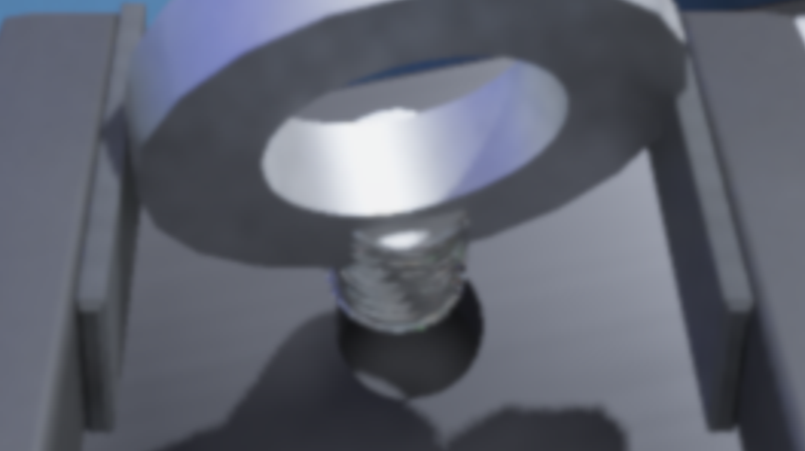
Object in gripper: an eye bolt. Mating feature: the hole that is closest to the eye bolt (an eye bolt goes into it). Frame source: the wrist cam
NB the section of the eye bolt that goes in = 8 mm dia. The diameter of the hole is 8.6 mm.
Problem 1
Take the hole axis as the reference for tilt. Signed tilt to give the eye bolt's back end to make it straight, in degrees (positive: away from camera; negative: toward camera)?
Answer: -3°

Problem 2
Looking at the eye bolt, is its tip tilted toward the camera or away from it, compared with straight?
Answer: toward

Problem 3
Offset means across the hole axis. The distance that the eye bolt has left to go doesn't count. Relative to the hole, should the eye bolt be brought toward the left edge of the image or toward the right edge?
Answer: It should be brought toward the right edge.

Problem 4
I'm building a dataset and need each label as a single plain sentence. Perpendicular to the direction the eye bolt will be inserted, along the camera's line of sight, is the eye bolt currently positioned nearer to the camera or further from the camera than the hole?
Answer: It is positioned further from the camera.

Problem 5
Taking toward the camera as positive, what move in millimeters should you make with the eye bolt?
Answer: 0.9 mm

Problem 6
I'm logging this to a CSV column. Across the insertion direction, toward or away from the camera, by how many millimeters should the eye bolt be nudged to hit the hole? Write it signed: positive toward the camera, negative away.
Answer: 0.9
